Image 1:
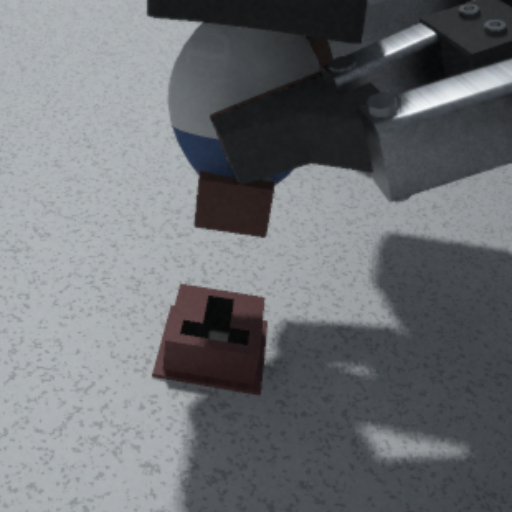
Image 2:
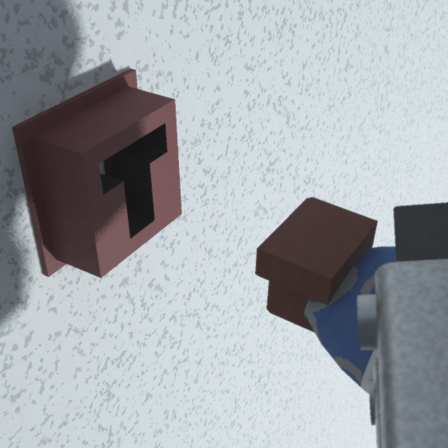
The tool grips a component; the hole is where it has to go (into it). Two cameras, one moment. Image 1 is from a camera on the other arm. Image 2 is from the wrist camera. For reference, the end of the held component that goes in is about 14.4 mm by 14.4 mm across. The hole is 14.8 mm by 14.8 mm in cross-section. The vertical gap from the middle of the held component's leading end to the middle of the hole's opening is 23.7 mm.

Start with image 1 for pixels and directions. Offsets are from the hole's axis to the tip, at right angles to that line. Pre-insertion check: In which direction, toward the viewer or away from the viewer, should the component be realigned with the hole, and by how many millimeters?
Toward the viewer, 4.5 mm

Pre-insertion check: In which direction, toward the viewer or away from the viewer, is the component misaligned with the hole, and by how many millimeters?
Away from the viewer, 4.5 mm

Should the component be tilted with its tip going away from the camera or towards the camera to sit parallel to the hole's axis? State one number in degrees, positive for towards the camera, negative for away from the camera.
-3.1

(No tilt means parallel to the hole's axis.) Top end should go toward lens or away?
toward

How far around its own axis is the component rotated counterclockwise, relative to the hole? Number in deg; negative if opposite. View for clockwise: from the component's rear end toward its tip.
1.1

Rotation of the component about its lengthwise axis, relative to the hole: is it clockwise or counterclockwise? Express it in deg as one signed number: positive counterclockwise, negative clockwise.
1.1
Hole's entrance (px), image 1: (217, 317)
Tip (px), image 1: (231, 216)
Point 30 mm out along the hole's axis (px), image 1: (234, 201)
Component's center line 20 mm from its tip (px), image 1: (243, 125)
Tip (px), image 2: (279, 261)
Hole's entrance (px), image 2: (138, 187)
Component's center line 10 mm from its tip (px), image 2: (344, 288)
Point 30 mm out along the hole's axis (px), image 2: (321, 249)
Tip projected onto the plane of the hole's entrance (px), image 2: (141, 213)
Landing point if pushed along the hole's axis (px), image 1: (219, 305)

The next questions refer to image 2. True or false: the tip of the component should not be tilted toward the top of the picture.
True

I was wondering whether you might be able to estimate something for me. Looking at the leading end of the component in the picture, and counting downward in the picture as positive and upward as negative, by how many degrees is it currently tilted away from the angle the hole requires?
-2.5°
